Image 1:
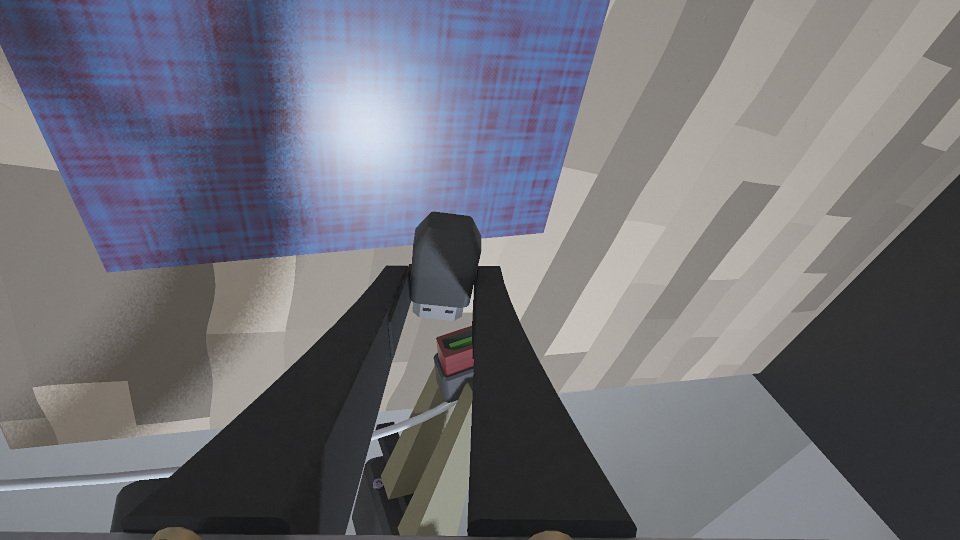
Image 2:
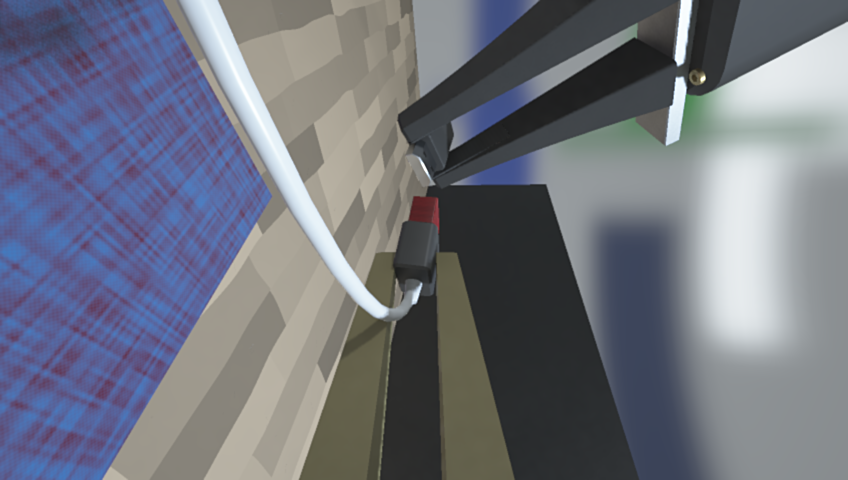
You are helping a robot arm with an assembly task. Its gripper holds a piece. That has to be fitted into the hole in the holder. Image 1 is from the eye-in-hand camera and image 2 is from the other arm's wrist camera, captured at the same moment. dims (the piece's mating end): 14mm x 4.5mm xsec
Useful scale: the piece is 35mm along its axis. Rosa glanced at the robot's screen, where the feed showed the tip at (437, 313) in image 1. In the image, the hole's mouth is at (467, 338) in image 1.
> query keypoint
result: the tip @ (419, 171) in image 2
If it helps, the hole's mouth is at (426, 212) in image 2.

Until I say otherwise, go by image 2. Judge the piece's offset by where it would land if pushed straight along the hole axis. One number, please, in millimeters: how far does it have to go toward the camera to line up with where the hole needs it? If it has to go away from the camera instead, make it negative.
-6.6 mm

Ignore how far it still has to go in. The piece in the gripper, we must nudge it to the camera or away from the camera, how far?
Away from the camera, 6.6 mm.

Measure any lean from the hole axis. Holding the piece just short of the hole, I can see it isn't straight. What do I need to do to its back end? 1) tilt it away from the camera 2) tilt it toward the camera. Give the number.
2

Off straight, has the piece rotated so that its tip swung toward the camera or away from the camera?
Toward the camera

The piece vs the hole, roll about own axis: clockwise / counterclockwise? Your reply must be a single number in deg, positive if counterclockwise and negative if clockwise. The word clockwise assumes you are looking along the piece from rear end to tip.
-22

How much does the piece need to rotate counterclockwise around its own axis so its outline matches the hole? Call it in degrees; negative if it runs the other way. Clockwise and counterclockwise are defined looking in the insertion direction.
22

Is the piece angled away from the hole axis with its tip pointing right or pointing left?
Left

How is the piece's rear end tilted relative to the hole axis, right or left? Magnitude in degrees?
5° right

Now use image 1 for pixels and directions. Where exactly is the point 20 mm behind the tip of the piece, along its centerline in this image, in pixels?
(444, 266)

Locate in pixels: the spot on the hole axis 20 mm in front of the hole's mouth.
(465, 296)

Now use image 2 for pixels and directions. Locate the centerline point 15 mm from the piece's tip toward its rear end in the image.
(429, 144)

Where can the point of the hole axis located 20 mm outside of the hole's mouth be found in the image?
(435, 168)

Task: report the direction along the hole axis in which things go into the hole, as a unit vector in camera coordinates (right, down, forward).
[-0.16, 0.85, -0.51]

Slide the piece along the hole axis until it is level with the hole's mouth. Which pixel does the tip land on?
(413, 198)

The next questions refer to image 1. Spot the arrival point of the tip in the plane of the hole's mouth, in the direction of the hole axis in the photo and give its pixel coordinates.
(439, 336)

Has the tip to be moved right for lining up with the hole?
Yes

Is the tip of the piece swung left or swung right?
It's swung left.

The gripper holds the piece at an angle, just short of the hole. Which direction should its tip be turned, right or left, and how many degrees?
Right, 9 degrees
